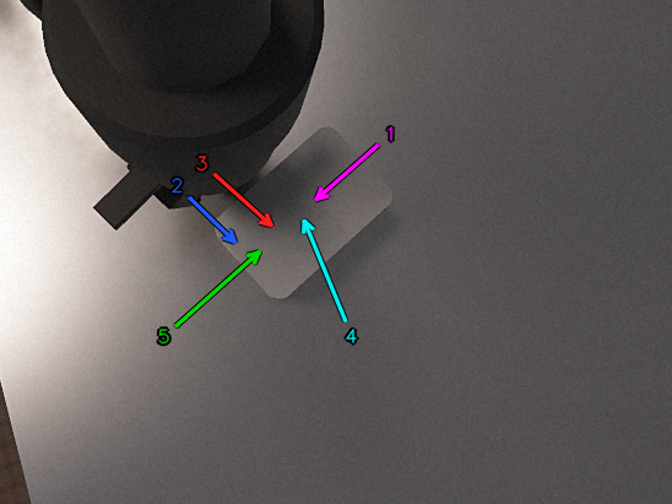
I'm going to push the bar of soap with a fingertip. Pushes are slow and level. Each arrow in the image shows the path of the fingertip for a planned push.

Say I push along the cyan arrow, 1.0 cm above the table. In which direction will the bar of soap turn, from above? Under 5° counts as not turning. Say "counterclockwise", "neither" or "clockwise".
neither
